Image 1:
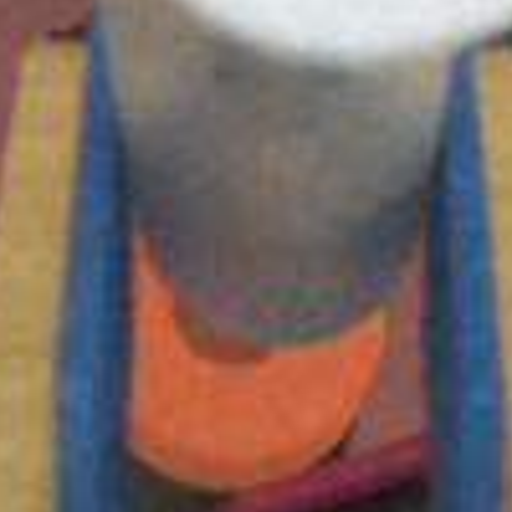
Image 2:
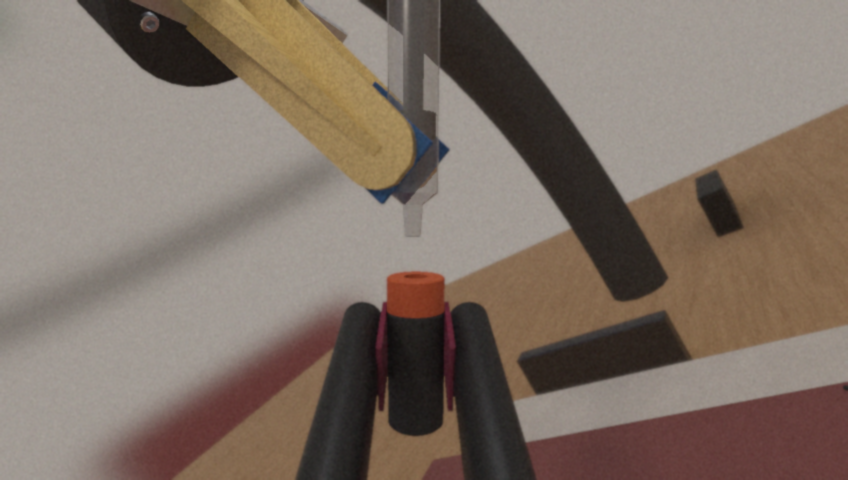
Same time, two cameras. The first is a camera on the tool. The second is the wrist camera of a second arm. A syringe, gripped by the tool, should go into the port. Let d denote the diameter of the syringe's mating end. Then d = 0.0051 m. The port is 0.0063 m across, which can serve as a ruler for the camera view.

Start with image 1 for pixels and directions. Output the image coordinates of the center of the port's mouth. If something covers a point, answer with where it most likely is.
(232, 304)
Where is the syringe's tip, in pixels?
(278, 258)
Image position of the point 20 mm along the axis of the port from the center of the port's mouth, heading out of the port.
(244, 210)
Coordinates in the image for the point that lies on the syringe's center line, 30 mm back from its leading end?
(279, 91)
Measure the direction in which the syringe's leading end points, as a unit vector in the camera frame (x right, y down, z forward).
[0.05, 0.40, 0.91]
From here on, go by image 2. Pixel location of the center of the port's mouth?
(415, 276)
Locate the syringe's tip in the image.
(412, 236)
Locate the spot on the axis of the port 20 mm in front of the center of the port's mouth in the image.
(415, 200)
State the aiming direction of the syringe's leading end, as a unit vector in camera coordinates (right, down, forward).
[-0.01, 0.99, 0.11]
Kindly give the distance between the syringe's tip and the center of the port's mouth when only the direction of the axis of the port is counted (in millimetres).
10.9 mm
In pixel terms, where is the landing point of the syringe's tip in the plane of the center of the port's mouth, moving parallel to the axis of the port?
(412, 277)
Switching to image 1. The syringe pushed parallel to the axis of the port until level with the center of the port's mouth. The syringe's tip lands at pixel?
(270, 307)
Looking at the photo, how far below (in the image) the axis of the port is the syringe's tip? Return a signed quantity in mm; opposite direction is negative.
0.1
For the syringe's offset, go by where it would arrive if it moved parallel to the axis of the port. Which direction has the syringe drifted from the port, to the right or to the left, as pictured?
It has drifted to the right.
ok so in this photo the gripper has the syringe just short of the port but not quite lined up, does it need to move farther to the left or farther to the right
farther to the left
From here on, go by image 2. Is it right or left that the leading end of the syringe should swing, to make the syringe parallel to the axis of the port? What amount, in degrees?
0°
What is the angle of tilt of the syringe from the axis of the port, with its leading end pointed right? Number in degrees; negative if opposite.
0
